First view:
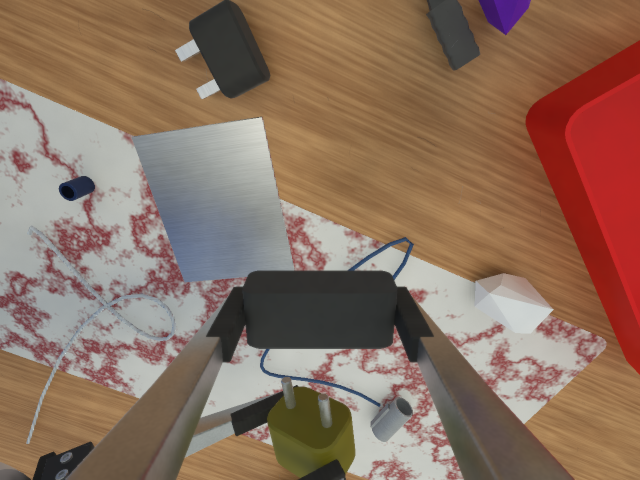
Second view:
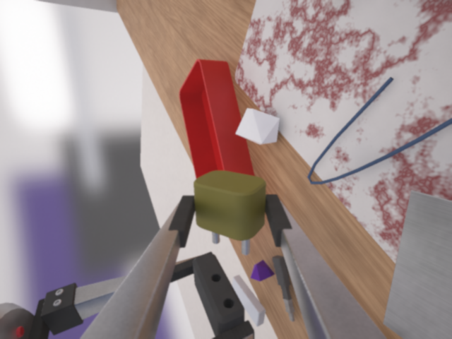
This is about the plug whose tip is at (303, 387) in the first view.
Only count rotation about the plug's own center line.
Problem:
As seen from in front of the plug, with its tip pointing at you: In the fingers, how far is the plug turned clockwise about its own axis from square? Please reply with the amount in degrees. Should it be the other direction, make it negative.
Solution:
-31
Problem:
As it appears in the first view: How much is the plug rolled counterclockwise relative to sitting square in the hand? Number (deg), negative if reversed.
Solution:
31
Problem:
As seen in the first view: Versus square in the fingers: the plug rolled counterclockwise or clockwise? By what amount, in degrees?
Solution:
31° counterclockwise
